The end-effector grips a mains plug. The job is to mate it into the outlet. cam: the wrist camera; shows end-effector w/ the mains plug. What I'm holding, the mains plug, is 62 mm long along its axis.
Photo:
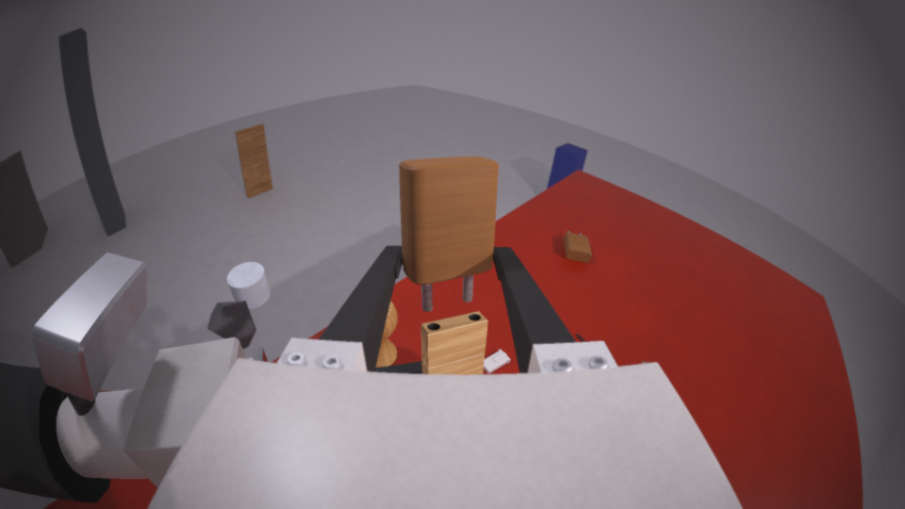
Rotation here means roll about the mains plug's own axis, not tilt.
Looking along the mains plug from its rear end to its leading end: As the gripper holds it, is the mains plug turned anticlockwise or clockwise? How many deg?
anticlockwise, 25 degrees
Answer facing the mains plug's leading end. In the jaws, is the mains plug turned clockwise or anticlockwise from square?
clockwise
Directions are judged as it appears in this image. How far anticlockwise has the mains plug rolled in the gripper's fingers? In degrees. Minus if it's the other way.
+25
